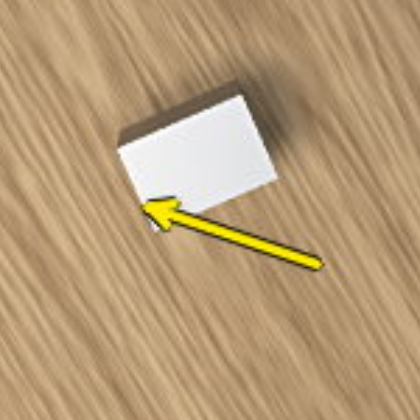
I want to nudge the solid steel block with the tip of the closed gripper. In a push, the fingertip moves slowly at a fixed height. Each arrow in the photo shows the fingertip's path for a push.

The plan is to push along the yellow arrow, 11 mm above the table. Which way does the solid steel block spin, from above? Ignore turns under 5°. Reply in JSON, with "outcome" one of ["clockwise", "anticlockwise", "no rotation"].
{"outcome": "clockwise"}
